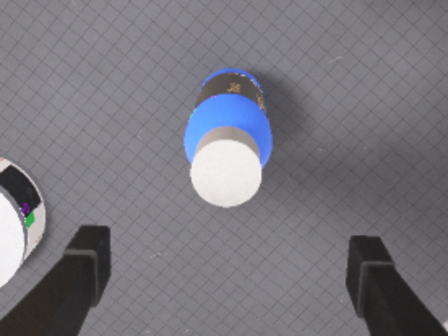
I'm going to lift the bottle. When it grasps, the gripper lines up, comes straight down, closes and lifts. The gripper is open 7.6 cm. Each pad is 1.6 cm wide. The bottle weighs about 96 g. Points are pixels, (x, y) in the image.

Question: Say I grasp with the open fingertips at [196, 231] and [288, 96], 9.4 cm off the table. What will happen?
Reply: It's held firmly, and lifts cleanly.
